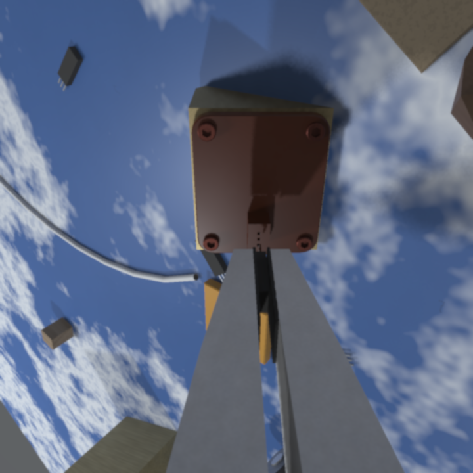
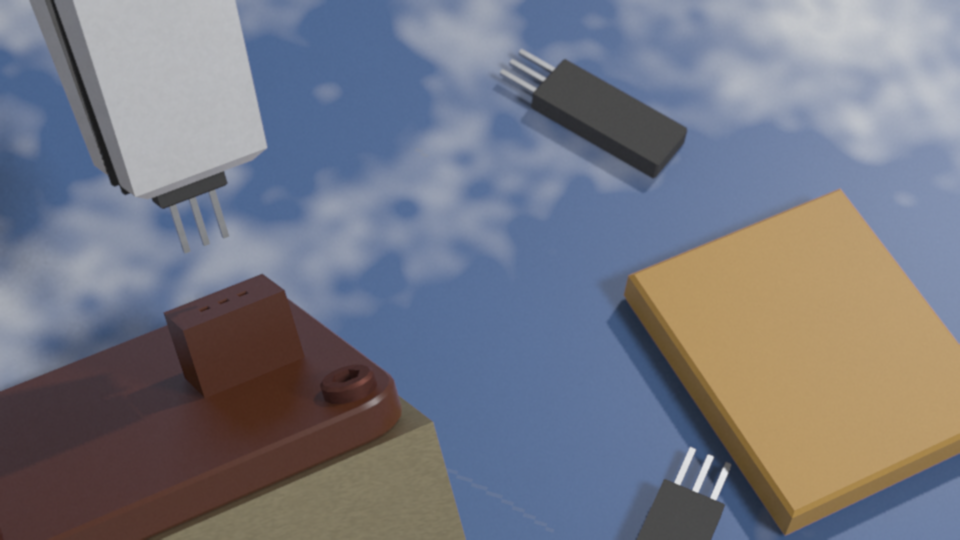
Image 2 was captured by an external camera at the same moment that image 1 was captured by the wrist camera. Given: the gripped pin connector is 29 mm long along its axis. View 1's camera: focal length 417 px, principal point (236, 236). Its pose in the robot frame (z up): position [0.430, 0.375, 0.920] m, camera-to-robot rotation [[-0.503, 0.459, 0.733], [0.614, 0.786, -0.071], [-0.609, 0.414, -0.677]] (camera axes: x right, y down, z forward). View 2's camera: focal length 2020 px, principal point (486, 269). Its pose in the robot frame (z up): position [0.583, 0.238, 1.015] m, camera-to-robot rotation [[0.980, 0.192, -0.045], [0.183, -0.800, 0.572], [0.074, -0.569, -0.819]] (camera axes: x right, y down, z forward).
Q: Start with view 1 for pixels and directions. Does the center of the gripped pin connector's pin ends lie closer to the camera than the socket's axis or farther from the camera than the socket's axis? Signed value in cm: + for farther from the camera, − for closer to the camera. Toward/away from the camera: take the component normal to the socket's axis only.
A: 0.0

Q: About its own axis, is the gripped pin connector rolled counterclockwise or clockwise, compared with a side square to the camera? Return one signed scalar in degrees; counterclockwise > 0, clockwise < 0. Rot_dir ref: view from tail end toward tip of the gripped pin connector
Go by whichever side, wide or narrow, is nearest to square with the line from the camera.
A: -5

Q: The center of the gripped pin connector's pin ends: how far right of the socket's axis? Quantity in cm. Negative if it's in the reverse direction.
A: 0.0
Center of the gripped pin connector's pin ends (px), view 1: (259, 250)
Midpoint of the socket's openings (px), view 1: (258, 239)
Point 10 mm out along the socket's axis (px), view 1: (260, 254)
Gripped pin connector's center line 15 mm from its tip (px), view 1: (261, 275)
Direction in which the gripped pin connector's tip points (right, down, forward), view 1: [0.01, -0.52, 0.85]
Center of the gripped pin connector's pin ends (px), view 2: (206, 244)
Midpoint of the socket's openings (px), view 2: (223, 301)
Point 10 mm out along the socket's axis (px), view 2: (200, 226)
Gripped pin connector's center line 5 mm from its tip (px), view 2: (194, 206)
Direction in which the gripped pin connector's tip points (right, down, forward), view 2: [0.23, 0.90, 0.37]
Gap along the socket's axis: 0.8 cm
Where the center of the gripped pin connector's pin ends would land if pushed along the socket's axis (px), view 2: (224, 301)
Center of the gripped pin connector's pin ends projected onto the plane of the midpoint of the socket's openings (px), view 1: (258, 239)
